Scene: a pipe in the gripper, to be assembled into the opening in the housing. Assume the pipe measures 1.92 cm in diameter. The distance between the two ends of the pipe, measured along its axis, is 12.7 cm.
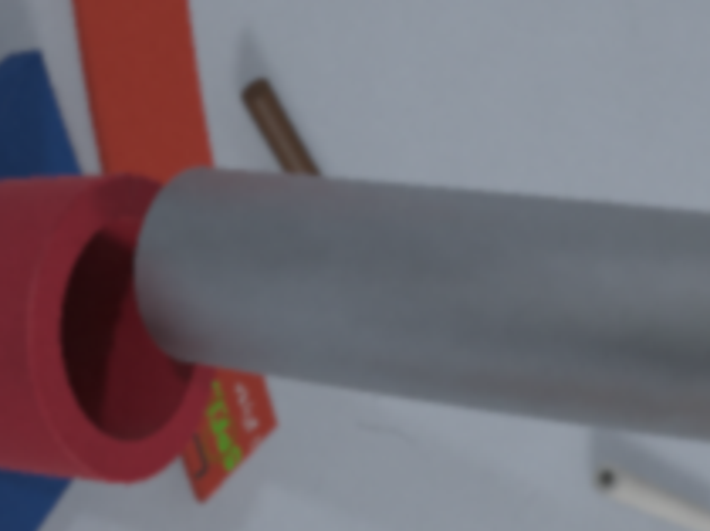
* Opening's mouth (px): (133, 329)
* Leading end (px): (197, 263)
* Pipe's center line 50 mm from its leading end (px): (625, 317)
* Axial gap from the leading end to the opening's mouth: 7.4 mm
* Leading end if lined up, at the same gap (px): (181, 330)

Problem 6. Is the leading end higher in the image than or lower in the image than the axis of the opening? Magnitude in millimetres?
Higher, 6.6 mm

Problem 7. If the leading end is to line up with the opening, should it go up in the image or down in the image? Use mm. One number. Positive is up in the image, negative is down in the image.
-6.6

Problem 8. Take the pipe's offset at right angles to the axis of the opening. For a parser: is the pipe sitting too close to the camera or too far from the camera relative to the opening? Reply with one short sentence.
It is too far from the camera.

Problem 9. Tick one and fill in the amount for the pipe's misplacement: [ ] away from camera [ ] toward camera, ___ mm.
Away from camera, 2.4 mm

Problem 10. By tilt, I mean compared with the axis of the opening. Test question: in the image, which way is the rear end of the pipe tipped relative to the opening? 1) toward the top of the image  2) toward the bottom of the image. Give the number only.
2

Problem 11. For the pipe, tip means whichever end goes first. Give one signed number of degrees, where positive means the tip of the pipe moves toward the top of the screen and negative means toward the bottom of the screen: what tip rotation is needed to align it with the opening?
-5

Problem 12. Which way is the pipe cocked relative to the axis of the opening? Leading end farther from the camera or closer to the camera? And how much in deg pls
0°
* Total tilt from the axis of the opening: 5°
